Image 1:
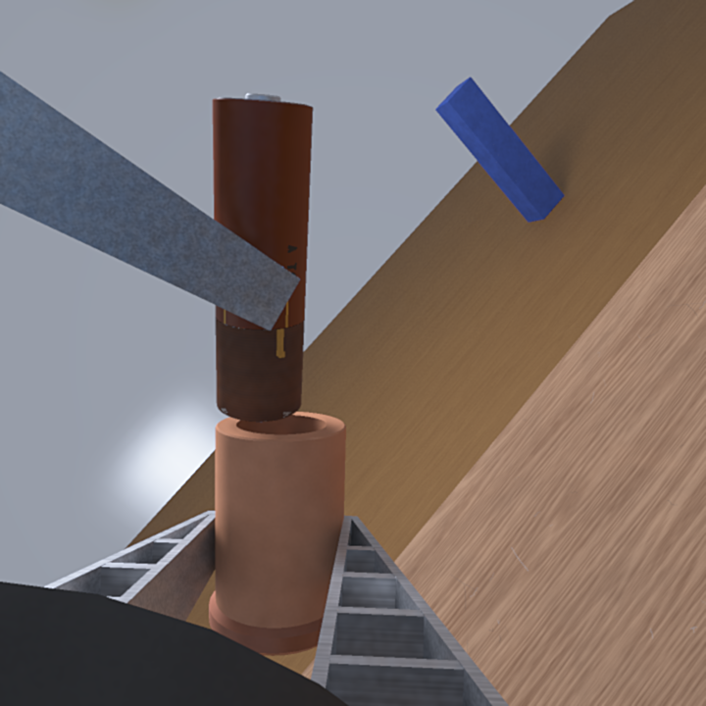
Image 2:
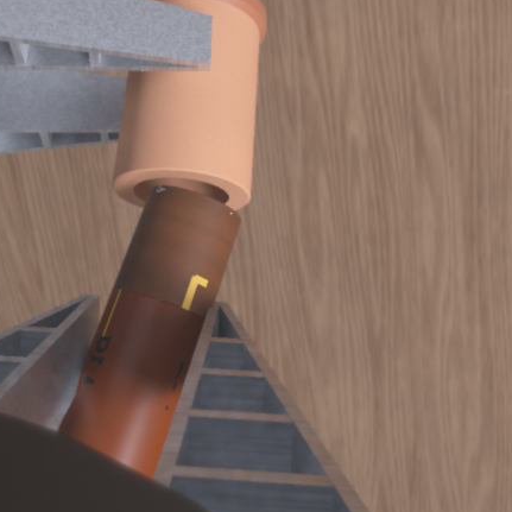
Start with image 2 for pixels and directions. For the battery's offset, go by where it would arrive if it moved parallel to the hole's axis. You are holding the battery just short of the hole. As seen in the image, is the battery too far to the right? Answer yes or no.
Yes
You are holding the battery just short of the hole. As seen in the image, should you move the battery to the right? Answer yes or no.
No
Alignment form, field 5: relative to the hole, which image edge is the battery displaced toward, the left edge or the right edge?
Right edge
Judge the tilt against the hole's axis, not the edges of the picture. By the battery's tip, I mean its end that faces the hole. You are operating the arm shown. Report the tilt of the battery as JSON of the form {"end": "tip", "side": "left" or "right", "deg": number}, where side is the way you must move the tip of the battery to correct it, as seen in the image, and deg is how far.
{"end": "tip", "side": "left", "deg": 14}
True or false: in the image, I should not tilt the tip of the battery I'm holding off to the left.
False
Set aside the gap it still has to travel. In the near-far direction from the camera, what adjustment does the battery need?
Move it farther from the camera.
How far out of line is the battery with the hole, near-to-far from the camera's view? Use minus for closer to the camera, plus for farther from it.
-6.2 mm
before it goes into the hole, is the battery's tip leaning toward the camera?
yes
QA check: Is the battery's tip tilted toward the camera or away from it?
The tip is tilted 3° toward the camera.
